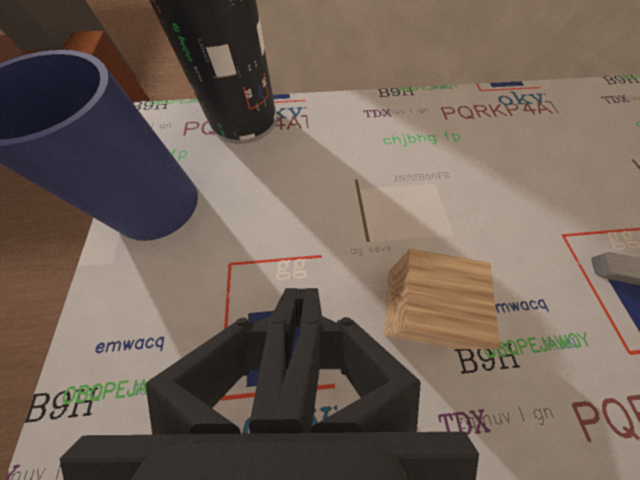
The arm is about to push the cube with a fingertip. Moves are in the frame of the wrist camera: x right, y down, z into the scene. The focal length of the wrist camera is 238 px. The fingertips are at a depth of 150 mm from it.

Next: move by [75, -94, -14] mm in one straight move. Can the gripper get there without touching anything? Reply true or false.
true
